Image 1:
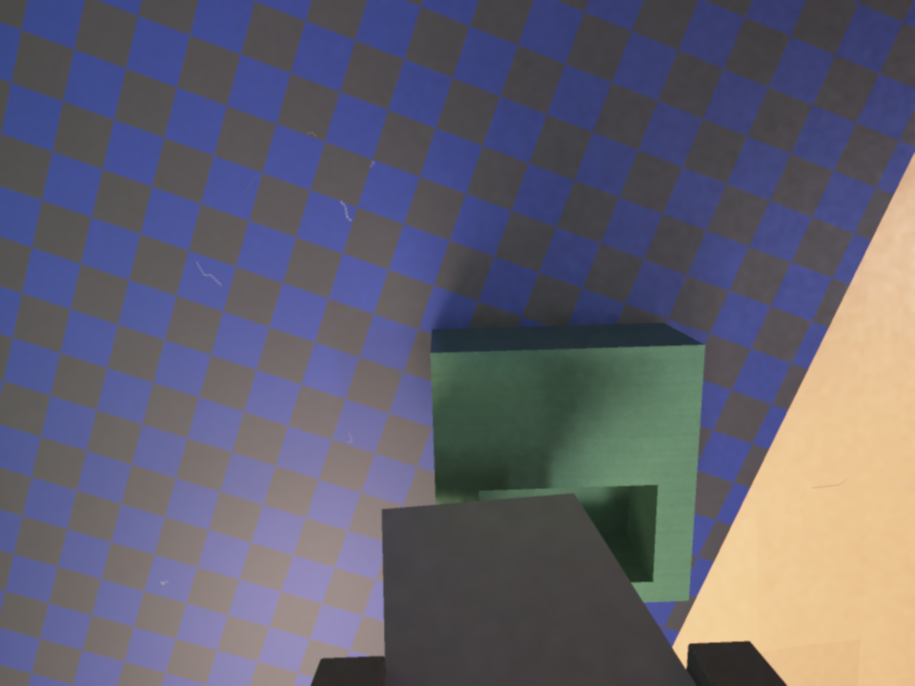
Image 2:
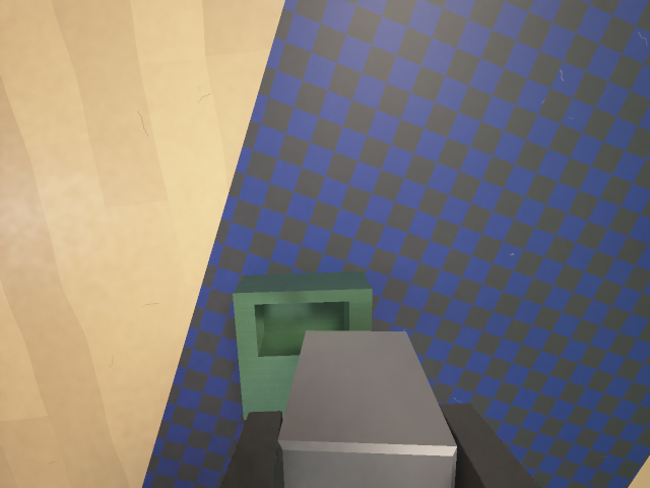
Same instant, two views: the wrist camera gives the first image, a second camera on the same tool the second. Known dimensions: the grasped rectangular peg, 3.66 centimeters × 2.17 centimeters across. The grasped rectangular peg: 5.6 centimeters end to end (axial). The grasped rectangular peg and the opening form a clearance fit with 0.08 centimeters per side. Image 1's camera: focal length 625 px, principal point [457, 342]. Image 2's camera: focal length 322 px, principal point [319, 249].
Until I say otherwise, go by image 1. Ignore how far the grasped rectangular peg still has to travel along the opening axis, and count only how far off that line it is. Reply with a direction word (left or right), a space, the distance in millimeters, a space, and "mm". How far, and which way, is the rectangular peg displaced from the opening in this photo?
left 18 mm
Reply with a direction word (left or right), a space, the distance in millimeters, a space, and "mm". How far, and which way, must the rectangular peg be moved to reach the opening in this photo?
right 18 mm
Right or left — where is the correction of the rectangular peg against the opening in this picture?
Right
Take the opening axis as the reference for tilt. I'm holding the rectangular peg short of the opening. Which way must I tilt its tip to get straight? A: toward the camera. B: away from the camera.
B
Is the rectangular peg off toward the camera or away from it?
toward
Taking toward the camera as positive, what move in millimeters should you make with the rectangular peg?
-10 mm
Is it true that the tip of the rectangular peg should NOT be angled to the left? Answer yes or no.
yes
